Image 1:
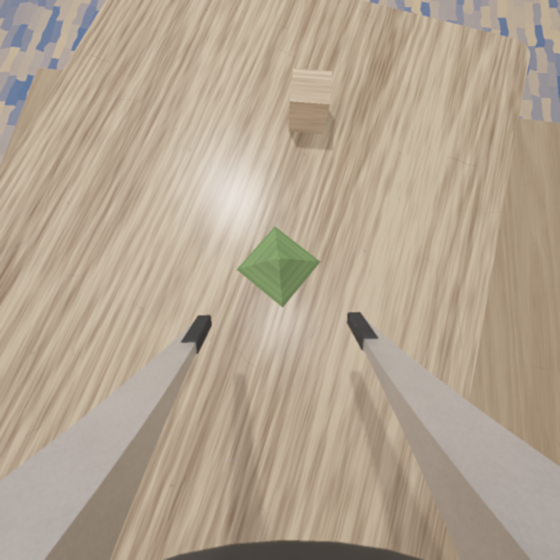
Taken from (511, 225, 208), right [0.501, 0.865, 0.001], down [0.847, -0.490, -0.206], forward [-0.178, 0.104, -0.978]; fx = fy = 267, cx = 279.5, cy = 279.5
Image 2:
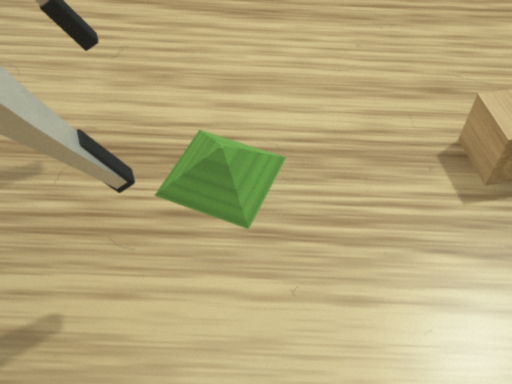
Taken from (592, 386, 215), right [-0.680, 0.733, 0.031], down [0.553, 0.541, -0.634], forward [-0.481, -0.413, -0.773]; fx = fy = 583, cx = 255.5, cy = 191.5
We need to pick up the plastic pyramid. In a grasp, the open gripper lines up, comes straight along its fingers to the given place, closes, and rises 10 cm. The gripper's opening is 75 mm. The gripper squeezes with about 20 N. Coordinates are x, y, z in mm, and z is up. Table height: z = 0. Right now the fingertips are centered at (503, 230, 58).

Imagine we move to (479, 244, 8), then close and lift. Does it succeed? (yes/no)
no

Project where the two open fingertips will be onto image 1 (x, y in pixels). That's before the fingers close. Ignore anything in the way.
(230, 287) and (329, 285)

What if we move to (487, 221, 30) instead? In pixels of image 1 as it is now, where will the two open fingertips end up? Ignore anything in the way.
(200, 309) and (312, 307)

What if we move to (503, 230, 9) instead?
(228, 324) and (330, 322)

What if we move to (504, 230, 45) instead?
(218, 324) and (343, 321)

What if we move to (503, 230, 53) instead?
(214, 320) and (344, 318)

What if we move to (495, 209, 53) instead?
(174, 328) and (306, 325)

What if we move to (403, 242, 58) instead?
(156, 171) and (276, 169)
